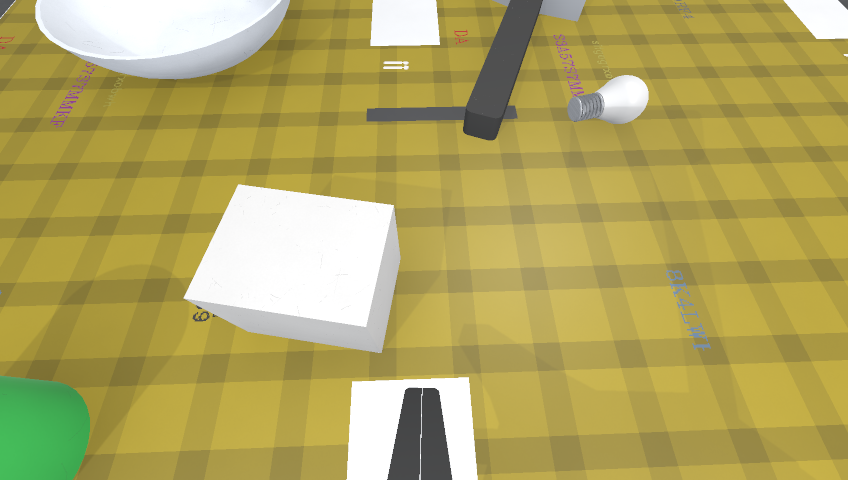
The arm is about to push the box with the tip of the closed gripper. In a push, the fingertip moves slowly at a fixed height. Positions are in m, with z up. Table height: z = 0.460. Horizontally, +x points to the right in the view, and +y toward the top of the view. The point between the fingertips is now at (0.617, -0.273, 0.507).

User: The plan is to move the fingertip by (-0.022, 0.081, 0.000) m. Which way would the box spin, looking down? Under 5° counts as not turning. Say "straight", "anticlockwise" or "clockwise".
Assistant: anticlockwise

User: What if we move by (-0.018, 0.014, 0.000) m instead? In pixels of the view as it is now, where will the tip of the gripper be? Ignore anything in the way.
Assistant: (376, 355)
